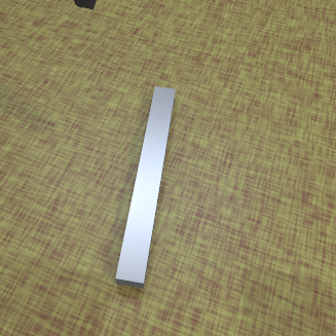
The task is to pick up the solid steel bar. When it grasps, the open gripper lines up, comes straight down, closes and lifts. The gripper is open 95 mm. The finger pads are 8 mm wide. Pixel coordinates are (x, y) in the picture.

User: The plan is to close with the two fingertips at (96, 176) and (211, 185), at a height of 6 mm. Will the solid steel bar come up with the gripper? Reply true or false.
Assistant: true
